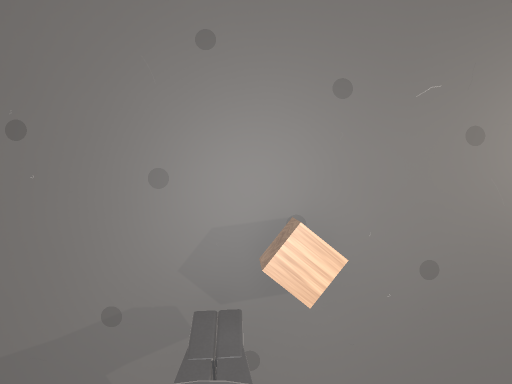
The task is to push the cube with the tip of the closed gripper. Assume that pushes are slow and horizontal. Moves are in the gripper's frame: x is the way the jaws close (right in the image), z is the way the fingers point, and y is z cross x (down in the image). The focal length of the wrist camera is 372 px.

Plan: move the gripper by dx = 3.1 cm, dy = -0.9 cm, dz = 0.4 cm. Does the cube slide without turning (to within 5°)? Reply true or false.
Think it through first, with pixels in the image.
The push goes from [218, 324] to [303, 294].
In the image, it goes mostly right.
The center of mass is at [300, 259].
The push's line passes below the center of mass.
Pushing right, below the center of mass, turns it counterclockwise.
Answer: false

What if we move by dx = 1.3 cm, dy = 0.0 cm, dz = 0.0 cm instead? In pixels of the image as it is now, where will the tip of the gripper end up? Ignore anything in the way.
[254, 323]

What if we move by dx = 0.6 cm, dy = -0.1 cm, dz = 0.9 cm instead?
[235, 306]
